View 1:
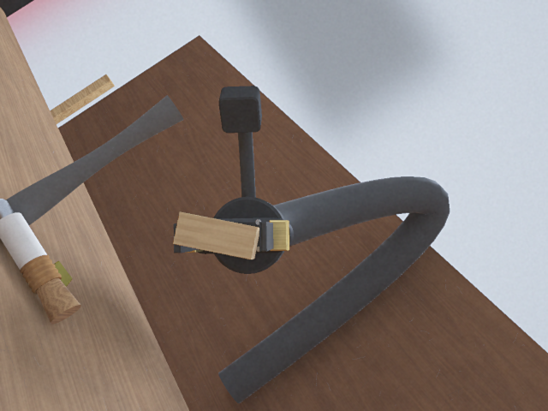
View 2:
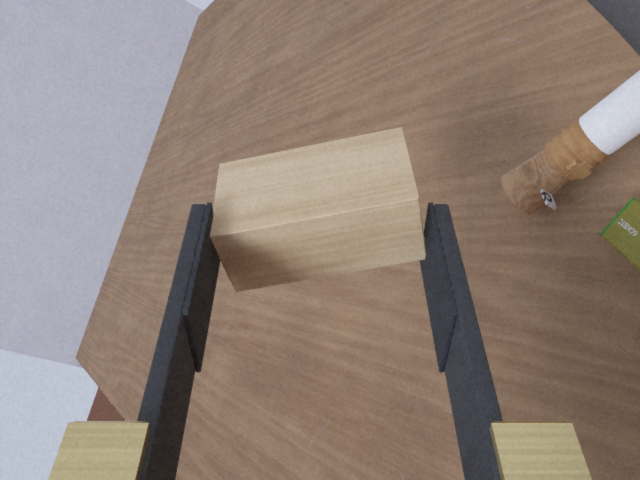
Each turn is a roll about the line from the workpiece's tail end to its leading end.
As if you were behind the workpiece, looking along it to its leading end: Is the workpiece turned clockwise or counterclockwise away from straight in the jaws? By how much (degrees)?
counterclockwise, 12.2°
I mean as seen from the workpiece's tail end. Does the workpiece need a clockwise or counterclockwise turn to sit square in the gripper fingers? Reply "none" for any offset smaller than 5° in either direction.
clockwise
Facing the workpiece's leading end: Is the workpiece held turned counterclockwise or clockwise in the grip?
clockwise
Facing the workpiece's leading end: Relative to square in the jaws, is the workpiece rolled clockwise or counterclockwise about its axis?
clockwise
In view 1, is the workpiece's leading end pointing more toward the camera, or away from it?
toward
